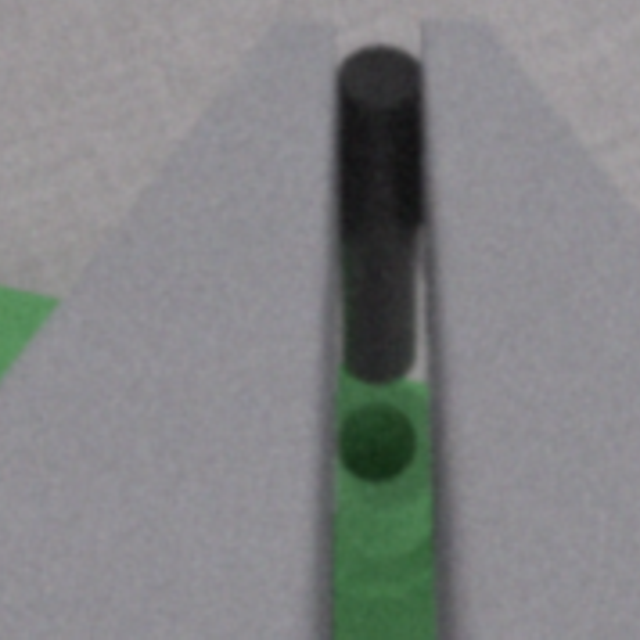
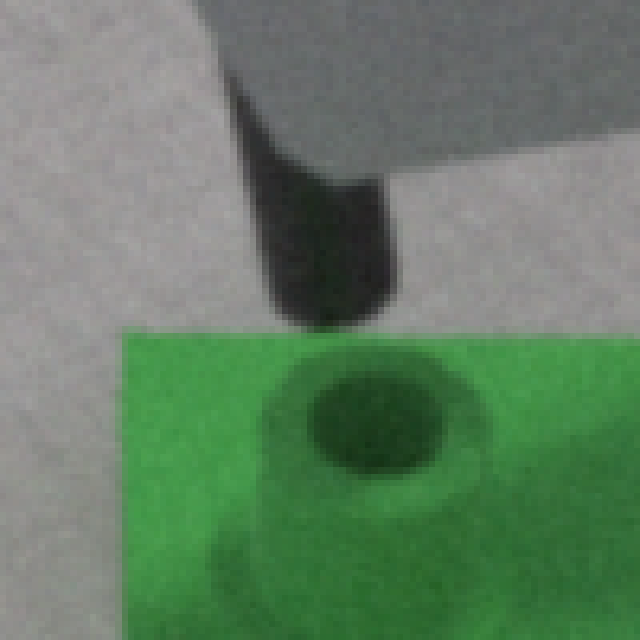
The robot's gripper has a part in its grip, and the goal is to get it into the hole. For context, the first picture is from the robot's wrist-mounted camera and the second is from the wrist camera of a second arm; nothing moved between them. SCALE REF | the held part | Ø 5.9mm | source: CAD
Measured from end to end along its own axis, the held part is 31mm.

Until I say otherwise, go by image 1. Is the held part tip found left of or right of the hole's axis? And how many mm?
Right, 0.3 mm

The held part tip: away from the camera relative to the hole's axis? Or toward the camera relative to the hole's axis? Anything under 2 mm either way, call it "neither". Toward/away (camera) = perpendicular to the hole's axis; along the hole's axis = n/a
Away

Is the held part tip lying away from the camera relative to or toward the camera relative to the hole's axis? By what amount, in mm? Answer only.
Away, 2.7 mm

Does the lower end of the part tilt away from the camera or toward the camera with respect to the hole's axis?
Toward

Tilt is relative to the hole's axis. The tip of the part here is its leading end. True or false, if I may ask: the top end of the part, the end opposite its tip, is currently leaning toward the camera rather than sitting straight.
False
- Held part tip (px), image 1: [378, 354]
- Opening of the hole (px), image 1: [376, 442]
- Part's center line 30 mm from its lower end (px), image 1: [380, 78]
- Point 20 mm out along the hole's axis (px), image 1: [374, 326]
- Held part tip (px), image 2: [334, 284]
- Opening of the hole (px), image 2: [378, 424]
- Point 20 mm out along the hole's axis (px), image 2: [414, 106]
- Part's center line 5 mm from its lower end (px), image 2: [319, 207]
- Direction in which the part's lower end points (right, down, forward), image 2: [0.15, 0.54, 0.83]
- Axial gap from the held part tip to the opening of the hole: 9.7 mm
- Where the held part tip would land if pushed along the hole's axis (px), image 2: [320, 430]
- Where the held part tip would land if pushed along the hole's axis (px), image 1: [379, 408]
